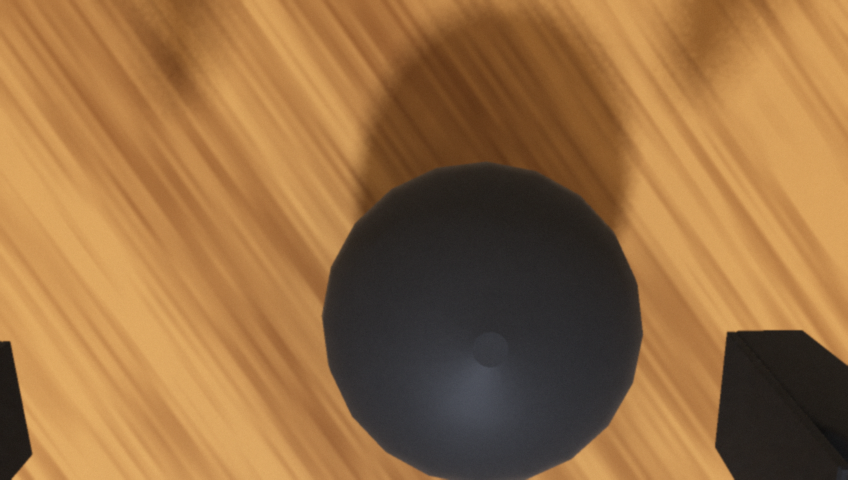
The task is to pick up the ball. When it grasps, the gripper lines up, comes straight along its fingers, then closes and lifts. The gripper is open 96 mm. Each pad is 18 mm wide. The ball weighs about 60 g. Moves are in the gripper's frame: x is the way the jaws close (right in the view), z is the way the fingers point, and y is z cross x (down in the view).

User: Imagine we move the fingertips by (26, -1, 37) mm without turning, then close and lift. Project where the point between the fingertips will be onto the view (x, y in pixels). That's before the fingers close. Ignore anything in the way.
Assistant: (530, 286)

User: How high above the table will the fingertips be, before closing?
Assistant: 31 mm

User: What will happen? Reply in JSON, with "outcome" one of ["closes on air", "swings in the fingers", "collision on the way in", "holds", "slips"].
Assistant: {"outcome": "holds"}
